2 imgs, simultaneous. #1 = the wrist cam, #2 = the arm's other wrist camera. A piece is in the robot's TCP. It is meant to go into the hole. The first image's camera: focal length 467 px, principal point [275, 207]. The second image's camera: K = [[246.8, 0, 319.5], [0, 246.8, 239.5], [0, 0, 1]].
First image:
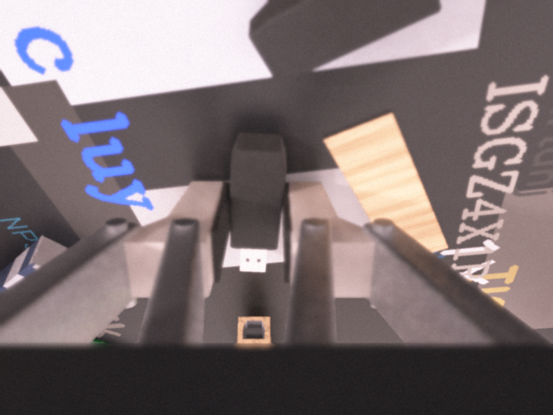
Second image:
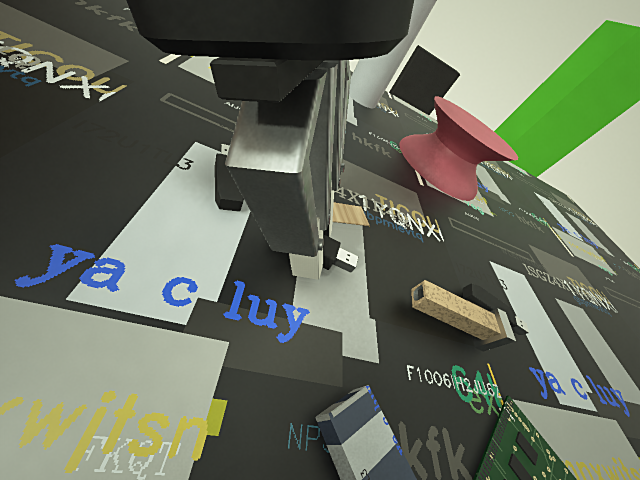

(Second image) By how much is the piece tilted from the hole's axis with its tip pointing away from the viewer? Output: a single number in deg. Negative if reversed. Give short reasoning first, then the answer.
Tip at [354, 265]
10 mm back along its center line: [338, 257]
If it were straight, that would be at [338, 258]
The difference has a component of 0.5 px away from the viewer
At about 0.48 px/mm, that's 0.5 / 0.48 = 1.0 mm
Its back end leans asin(1.0 / 10) = 6° that way, so its tip points toward the viewer
Answer: -6
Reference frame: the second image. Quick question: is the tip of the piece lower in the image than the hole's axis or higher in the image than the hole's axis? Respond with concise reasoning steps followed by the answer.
Tip at [354, 265], hole at [418, 293]
Gap along the axis ≈ 40.3 mm
Pushed straight in, it lands at [414, 294]
Its miss has a component of 2.4 px toward the bottom of the picture
Scale that way ≈ 1.74 px/mm
Offset = 2.4 / 1.74 = 1.4 mm
Answer: Lower
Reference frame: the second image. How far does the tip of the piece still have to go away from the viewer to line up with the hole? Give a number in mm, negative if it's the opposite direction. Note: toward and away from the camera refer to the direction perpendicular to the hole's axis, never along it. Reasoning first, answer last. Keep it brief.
The second image: tip at [354, 265], hole at [418, 293]
The first image: tip at [252, 263], hole at [253, 329]
Let g be the gap along the axis, d the offset away from the second image's camera, and s the offset downward in the second image
s ≈ 1.4 mm
In the second image it looks 35.1 mm out along the axis: 0.83 g + 0.56 d = 35.1
In the first image it looks 1.3 mm across the axis (right is positive): 0.76 d - 0.65 s = 1.3
Solving: g = 40.3 mm, d = 2.9 mm
Answer: -2.9
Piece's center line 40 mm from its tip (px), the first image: [258, 167]
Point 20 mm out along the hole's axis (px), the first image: [251, 303]
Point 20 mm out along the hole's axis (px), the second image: [388, 279]
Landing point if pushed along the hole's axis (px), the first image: [256, 322]
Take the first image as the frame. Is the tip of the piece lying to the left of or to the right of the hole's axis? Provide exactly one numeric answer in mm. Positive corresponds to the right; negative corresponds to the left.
1.2
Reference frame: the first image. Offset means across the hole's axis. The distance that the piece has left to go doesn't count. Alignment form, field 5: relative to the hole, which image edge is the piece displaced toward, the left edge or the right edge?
Right edge
